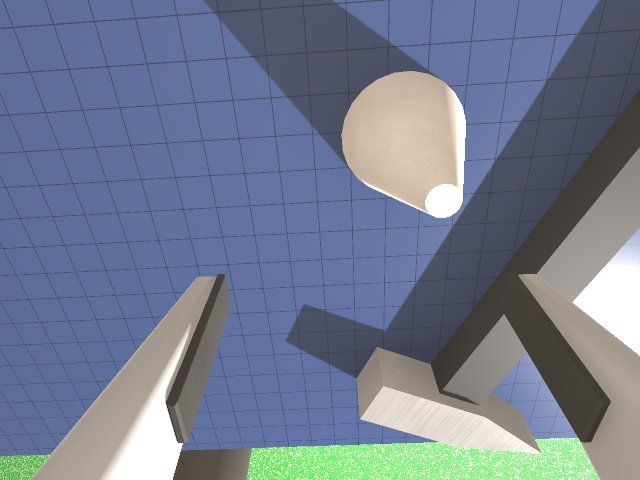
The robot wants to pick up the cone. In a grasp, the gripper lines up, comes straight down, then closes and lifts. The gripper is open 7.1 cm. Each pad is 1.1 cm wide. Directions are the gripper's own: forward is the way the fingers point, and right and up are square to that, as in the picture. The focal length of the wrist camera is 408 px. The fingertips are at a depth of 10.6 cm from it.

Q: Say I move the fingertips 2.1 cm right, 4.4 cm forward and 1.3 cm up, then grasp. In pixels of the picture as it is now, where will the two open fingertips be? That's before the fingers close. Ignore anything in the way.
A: (312, 181) and (523, 179)

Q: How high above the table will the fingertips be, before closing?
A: 4.8 cm

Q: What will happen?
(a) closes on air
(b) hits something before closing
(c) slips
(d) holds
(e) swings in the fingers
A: d

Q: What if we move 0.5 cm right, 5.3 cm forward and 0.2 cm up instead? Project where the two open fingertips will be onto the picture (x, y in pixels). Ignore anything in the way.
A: (271, 200) and (464, 198)
